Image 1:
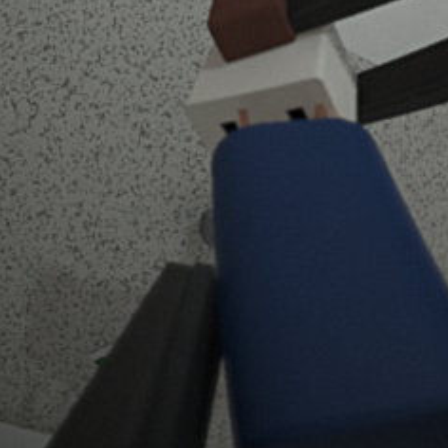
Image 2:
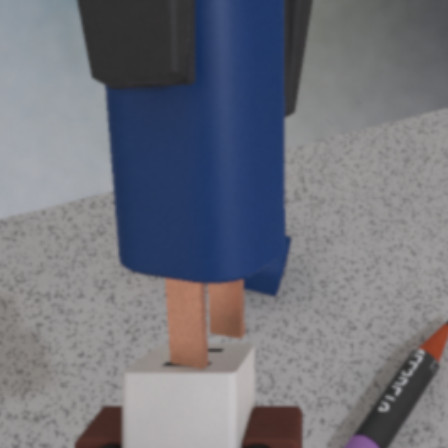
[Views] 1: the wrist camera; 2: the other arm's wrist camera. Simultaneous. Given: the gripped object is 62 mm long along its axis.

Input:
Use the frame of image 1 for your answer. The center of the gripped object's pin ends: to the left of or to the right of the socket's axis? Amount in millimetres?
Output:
2 mm right

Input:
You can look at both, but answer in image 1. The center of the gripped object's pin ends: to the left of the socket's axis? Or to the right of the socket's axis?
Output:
right

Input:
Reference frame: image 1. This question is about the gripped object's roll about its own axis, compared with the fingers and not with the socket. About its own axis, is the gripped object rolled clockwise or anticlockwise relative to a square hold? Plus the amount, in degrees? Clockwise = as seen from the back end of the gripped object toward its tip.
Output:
0.7° anticlockwise

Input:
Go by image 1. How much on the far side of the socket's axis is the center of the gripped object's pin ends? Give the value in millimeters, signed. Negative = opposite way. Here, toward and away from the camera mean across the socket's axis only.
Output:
-5

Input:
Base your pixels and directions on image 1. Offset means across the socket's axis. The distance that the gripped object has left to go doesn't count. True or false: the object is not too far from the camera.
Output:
True

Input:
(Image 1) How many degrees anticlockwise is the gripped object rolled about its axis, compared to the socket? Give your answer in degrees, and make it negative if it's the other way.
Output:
-20.2

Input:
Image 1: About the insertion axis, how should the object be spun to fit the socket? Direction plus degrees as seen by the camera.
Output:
CCW 20.2°

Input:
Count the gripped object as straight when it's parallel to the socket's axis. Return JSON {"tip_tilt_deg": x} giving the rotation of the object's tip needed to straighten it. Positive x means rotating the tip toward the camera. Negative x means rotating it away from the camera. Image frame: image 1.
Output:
{"tip_tilt_deg": 8.6}

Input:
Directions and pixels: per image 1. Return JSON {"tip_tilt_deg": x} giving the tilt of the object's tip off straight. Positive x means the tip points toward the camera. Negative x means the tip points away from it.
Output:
{"tip_tilt_deg": -8.6}
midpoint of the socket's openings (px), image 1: [268, 132]
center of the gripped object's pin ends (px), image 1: [281, 121]
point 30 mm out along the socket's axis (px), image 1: [240, 266]
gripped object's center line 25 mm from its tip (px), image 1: [305, 220]
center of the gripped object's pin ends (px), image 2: [209, 350]
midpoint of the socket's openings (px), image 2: [194, 356]
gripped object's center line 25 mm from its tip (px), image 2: [203, 210]
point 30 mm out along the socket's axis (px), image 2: [194, 189]
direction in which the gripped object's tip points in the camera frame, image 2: [-0.02, 0.95, 0.30]
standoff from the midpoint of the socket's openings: 2 mm
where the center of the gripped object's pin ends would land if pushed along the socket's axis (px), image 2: [209, 361]
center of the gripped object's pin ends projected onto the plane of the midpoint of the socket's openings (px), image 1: [283, 113]

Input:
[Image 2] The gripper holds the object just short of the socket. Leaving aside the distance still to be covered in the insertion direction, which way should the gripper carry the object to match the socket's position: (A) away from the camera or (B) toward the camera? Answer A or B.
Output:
A

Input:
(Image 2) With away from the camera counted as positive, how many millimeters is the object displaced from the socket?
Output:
-5 mm
